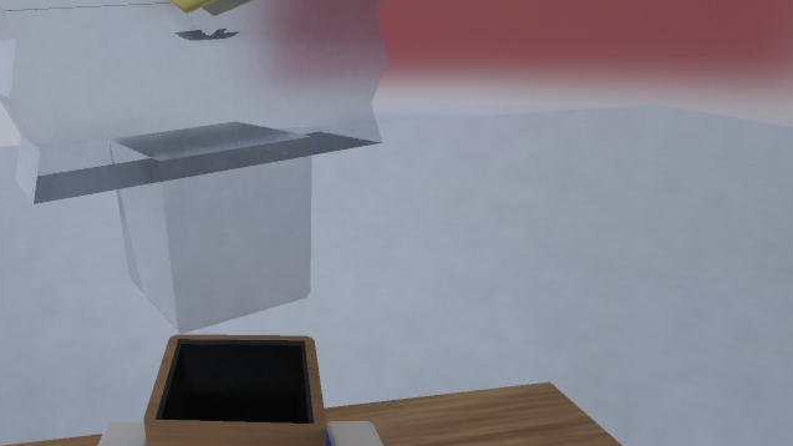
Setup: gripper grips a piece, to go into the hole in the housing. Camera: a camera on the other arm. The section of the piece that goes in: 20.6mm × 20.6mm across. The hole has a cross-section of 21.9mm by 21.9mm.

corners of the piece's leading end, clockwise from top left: [134, 284], [241, 258], [305, 298], [181, 334]
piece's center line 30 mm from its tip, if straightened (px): [206, 78]
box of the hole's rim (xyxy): [160, 340, 309, 420]
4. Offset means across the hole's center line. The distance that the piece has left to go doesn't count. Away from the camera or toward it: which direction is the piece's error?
Away from the camera.
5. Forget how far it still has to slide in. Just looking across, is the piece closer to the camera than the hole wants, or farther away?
farther away
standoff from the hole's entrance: 15 mm
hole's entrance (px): [237, 376]
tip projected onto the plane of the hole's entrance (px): [218, 373]
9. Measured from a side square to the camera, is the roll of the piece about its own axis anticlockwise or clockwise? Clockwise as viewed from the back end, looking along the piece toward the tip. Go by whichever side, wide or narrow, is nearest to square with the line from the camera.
anticlockwise
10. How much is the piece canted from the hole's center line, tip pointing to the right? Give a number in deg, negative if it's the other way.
2
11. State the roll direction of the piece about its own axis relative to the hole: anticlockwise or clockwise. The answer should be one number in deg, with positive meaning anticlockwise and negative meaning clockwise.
31
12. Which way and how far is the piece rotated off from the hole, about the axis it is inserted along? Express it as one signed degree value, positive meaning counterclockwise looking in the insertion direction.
+31°
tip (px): [215, 290]
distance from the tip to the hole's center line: 3 mm
